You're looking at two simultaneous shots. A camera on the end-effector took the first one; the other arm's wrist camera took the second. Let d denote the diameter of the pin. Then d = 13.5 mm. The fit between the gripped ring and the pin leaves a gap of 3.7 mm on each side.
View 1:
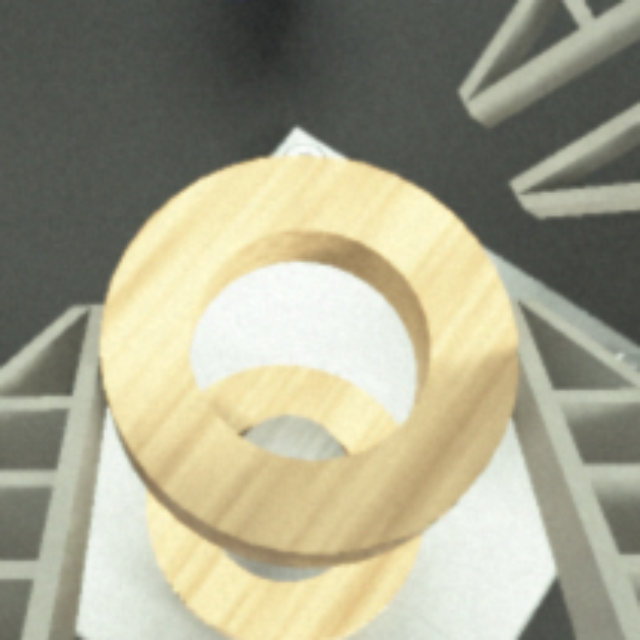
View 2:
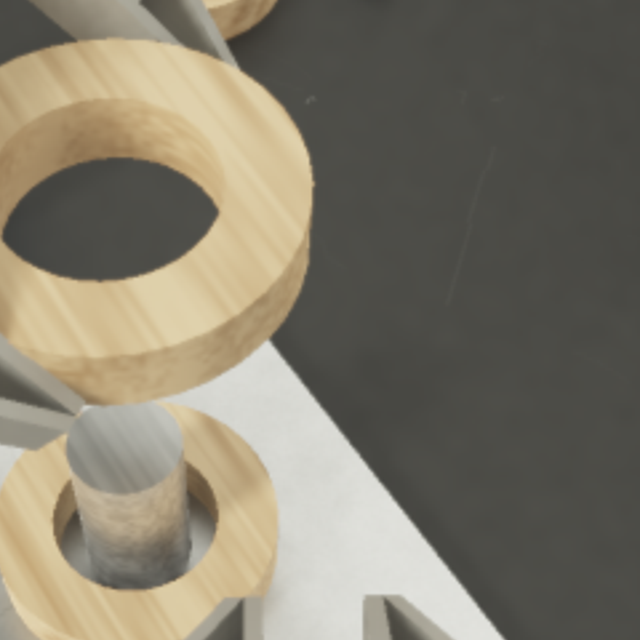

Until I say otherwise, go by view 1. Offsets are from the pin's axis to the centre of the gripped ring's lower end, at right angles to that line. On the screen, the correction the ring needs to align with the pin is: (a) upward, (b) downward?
(b) downward

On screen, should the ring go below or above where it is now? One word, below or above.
below

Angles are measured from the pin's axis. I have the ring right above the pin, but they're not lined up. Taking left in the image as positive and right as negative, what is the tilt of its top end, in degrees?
-2°

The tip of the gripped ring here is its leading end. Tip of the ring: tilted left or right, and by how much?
Left by 2°
